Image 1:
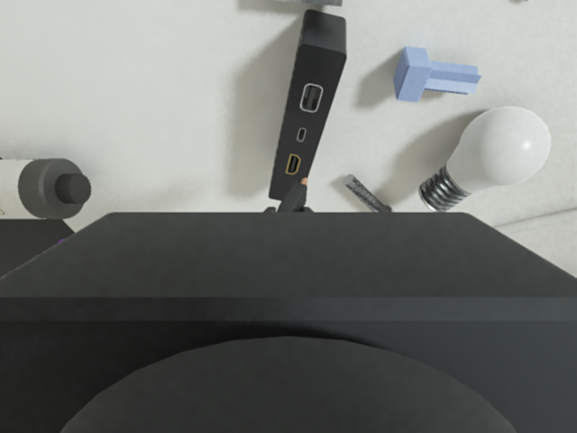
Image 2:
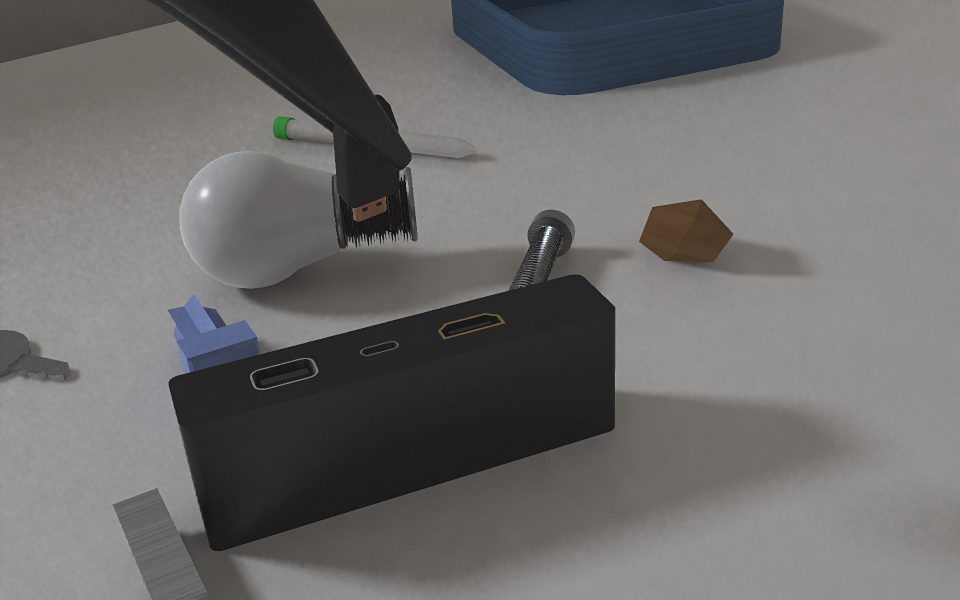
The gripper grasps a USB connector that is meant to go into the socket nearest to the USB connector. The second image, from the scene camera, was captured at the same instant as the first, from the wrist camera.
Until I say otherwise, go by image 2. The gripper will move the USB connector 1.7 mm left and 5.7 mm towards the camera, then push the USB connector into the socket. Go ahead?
No. Tilt the USB connector's rear end 3° left and 18° away from the camera, pivoting on its tip. Turn it 10° clockwise, as seen from its rear end. Then make that move, and guide it straight in.
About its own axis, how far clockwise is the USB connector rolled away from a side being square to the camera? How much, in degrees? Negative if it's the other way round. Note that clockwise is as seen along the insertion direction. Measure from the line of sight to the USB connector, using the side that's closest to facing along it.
-27
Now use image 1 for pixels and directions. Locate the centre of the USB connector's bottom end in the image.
[305, 183]
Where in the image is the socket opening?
[301, 134]
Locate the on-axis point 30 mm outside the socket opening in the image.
[297, 173]
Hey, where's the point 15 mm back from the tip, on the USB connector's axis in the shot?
[293, 202]
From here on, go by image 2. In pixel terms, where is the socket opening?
[379, 348]
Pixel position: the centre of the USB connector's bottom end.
[369, 214]
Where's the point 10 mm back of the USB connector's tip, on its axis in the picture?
[368, 181]
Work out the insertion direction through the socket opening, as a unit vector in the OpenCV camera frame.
[0.06, 0.86, 0.50]
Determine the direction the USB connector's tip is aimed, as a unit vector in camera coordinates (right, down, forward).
[-0.04, 0.67, 0.74]
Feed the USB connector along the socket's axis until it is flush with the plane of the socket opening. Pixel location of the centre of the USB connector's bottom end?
[384, 335]
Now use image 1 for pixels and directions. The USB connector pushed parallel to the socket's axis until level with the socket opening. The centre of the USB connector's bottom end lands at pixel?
[309, 140]
